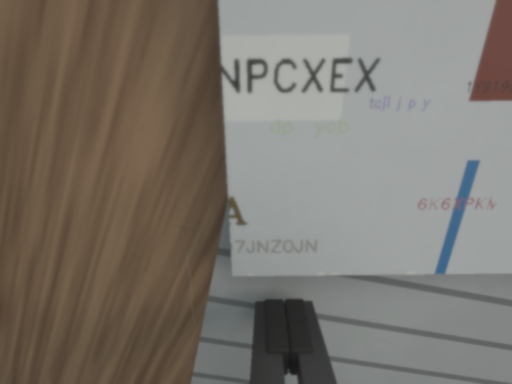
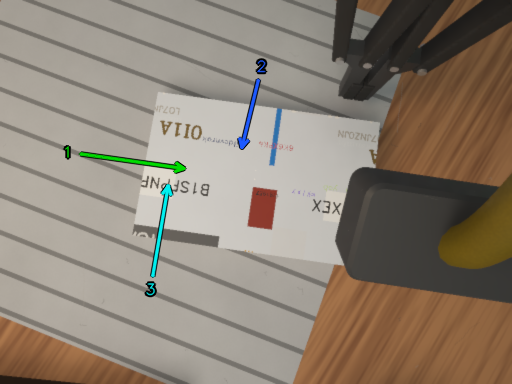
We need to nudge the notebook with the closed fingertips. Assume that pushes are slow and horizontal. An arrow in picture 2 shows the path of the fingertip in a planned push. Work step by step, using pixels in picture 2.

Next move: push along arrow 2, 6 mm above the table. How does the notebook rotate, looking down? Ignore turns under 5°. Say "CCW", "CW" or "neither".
Center of mass: [258, 179]
Path: [258, 80] to [241, 147]
Looking along the push, its line passes 16 mm right of the center of mass.
Pushing on the right turns it counterclockwise.
Answer: CCW
